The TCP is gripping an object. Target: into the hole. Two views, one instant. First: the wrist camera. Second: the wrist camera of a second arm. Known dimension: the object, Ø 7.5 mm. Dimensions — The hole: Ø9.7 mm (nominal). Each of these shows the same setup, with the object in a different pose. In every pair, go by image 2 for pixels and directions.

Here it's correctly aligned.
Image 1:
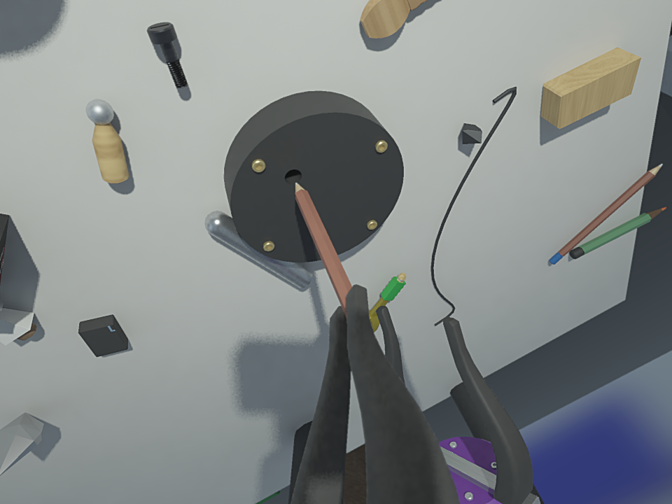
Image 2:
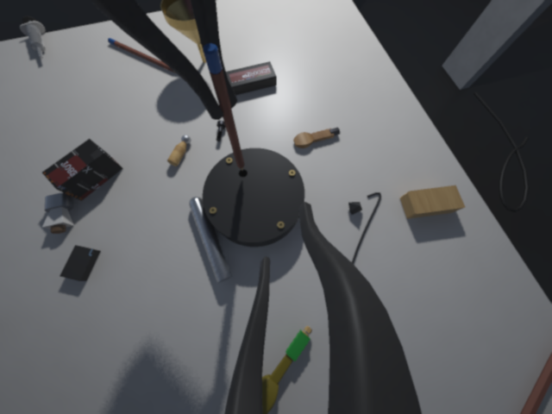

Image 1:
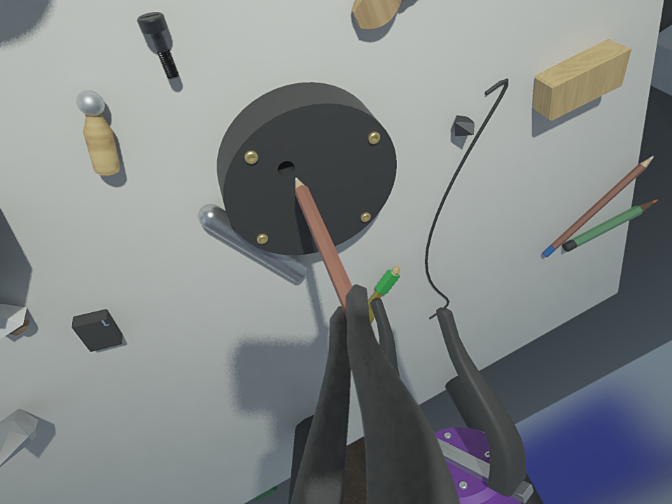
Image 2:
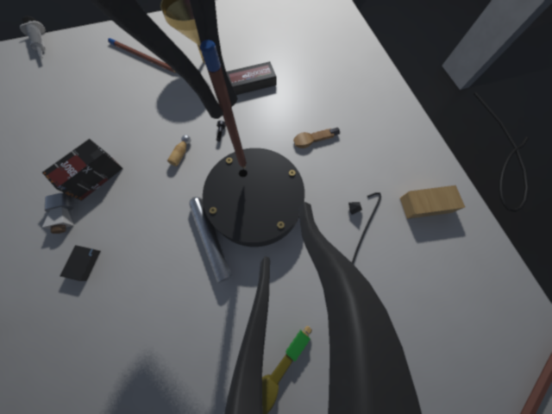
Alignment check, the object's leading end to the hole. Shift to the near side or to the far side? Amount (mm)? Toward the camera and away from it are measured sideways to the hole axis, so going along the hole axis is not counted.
1.2 mm to the far side
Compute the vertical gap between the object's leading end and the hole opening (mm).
10.5
